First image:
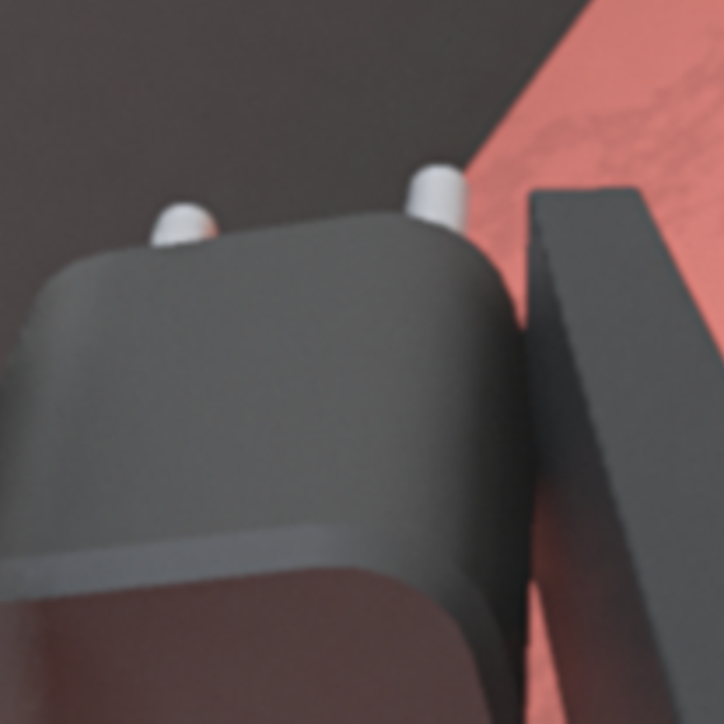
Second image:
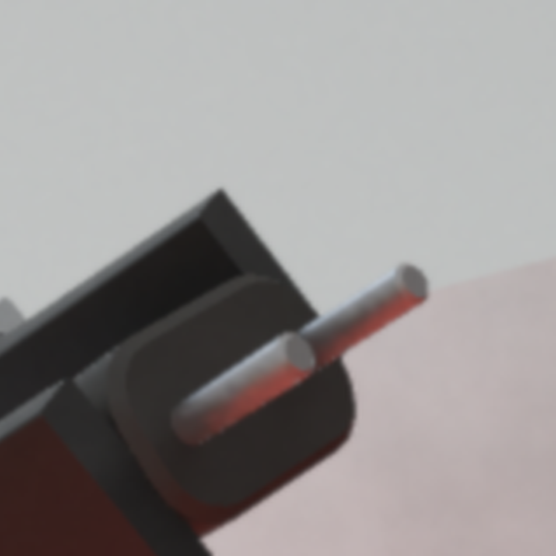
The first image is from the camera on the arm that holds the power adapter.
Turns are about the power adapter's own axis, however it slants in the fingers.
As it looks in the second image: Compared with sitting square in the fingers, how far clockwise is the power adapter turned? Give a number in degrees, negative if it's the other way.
14
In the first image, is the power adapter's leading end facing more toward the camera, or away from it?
Away
